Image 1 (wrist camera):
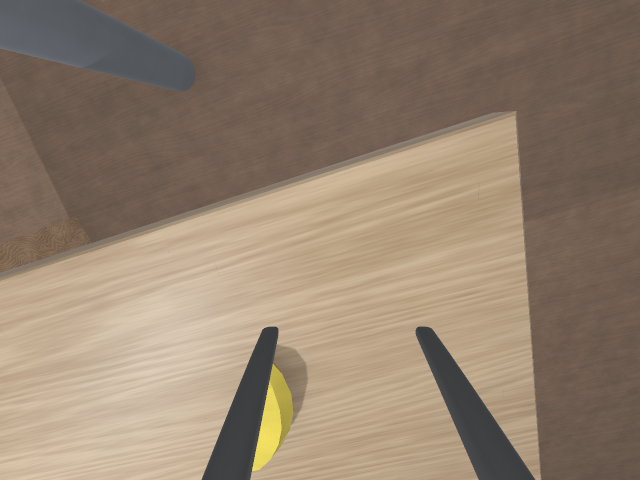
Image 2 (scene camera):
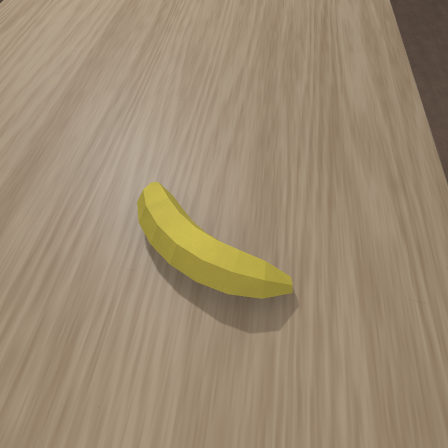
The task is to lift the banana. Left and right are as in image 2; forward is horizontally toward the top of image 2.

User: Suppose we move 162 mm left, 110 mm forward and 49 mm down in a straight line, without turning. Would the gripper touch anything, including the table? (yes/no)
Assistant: no
